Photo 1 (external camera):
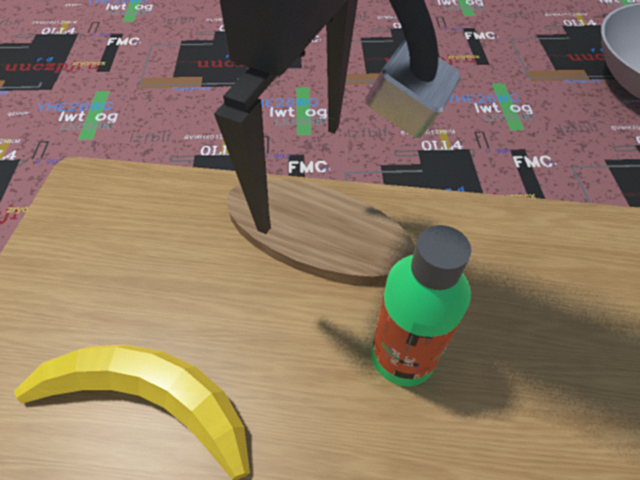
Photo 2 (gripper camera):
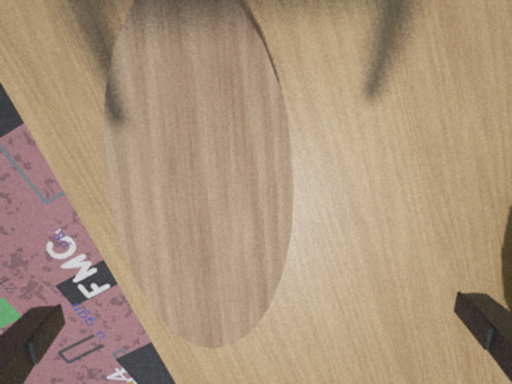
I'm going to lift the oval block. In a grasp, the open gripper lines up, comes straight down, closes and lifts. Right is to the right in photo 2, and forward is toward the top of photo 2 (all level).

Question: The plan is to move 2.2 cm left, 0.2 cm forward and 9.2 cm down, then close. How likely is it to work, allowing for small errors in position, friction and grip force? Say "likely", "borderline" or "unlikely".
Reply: likely

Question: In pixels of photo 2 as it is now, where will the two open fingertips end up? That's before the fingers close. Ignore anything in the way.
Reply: (103, 187) and (312, 181)

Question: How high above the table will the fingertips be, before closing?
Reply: 0.5 cm

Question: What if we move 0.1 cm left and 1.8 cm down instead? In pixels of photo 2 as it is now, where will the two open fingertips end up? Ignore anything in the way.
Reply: (88, 274) and (422, 264)

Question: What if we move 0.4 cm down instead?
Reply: (71, 302) and (446, 291)

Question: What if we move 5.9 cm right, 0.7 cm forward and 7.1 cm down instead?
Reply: (274, 190) and (508, 183)

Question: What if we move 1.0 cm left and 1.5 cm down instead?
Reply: (54, 280) and (396, 269)

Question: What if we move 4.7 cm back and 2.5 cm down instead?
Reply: (118, 374) and (395, 365)
